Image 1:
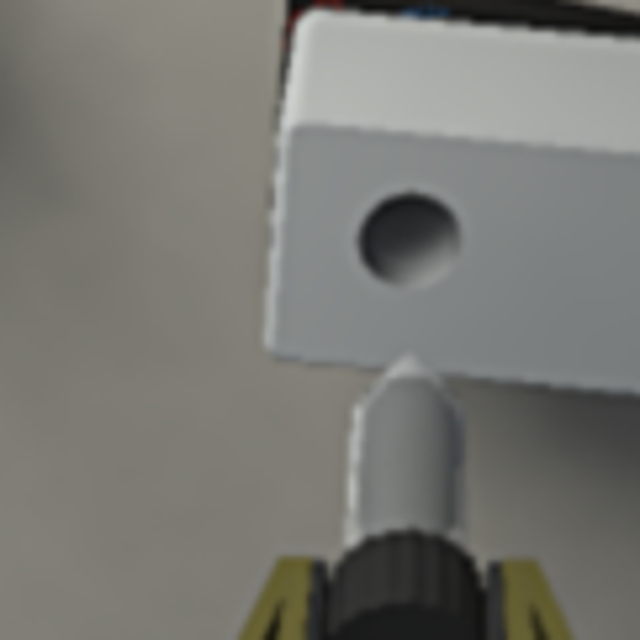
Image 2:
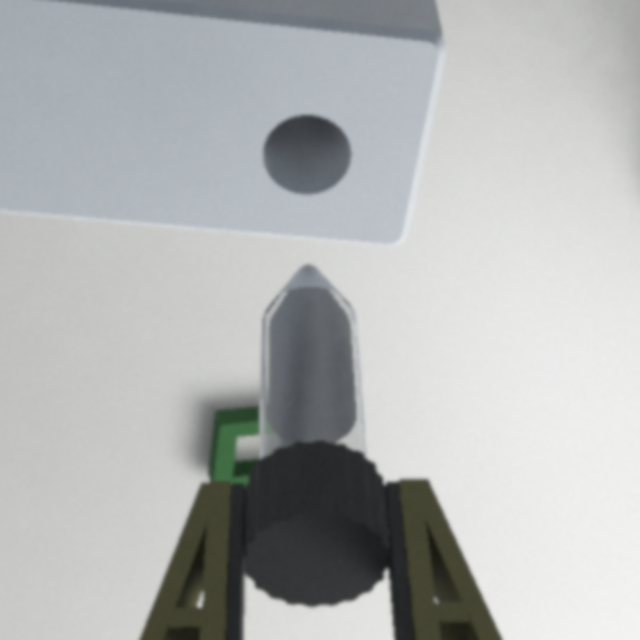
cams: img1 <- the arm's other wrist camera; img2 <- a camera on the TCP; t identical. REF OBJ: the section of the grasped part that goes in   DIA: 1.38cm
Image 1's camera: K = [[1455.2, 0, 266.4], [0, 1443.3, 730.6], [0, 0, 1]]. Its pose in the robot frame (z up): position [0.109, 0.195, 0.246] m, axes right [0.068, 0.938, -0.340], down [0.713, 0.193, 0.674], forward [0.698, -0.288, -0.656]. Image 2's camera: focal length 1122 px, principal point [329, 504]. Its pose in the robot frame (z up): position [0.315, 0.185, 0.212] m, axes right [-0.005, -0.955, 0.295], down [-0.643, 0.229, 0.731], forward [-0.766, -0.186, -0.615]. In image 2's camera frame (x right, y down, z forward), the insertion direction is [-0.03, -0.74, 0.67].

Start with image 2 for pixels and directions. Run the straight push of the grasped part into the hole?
Yes. It's lined up and straight, so guide it straight in.
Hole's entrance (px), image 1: [409, 241]
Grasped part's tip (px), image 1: [410, 366]
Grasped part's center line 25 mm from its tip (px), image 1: [408, 482]
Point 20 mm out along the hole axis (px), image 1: [408, 313]
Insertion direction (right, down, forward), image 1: [0.08, -0.73, 0.68]
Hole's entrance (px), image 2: [307, 155]
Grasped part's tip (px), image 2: [308, 273]
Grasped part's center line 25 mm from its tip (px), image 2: [311, 385]
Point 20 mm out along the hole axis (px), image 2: [309, 223]
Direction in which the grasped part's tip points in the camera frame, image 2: [-0.03, -0.74, 0.67]
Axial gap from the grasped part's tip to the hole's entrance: 33.1 mm
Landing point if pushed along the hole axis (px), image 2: [304, 155]
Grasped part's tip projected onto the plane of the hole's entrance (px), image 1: [412, 241]
